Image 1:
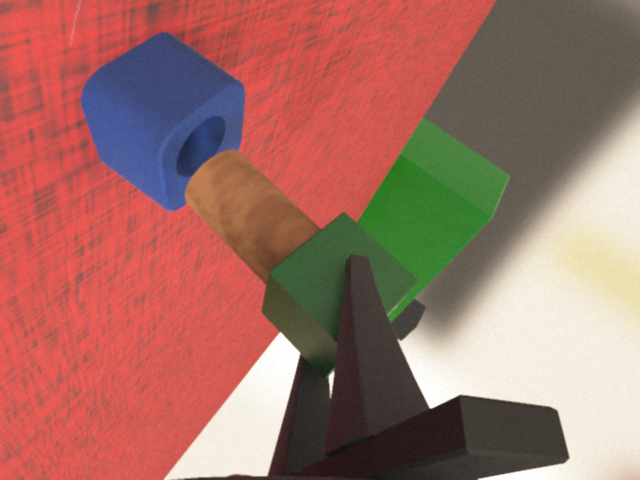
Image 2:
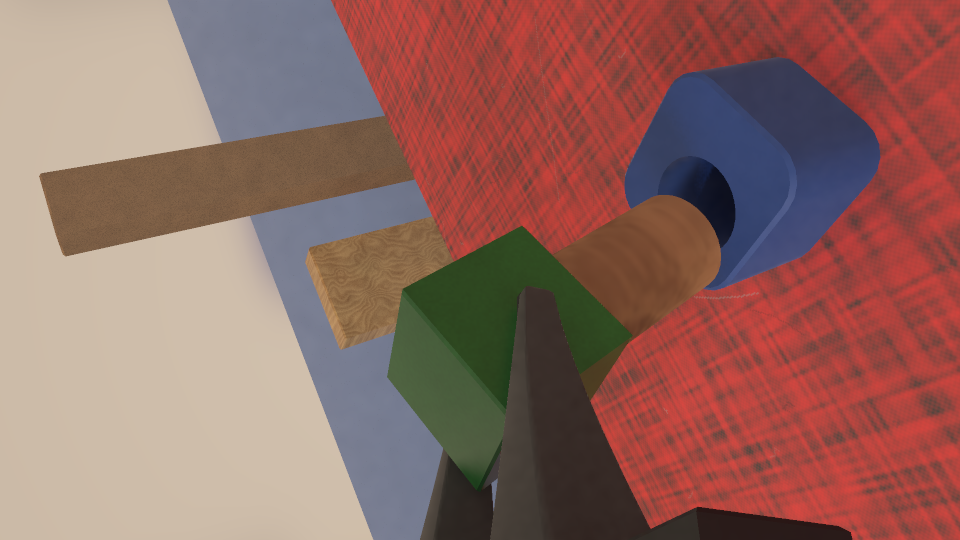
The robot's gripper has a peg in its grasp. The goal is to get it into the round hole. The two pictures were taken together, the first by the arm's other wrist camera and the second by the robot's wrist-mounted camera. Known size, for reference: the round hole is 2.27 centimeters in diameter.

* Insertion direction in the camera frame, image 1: [-0.81, -0.58, 0.10]
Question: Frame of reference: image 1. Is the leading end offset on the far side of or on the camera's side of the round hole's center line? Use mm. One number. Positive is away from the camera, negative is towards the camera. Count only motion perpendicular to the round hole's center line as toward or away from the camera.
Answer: -4
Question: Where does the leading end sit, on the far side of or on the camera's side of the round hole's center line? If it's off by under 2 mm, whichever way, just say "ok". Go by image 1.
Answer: Camera's side
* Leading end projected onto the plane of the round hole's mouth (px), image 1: x=186, y=157
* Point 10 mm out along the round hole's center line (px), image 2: x=662, y=215
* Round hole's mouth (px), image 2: x=694, y=205
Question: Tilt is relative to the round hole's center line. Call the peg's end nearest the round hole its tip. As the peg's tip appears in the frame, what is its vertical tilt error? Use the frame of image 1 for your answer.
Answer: Tip tilted up
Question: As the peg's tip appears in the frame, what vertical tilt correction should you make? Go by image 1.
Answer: Tip tilted down
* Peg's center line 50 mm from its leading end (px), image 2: x=504, y=354
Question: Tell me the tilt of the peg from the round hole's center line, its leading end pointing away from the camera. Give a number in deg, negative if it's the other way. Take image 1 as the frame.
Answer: 7
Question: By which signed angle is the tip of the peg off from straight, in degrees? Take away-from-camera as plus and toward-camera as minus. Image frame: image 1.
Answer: +7°
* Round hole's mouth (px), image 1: x=202, y=147
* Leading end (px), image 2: x=675, y=243
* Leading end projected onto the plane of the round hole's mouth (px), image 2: x=711, y=230
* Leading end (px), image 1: x=215, y=179
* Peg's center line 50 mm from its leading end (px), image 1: x=332, y=295
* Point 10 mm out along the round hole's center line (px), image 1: x=226, y=165
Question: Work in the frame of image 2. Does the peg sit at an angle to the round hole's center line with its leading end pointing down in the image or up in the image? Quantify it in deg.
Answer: Up, 10°
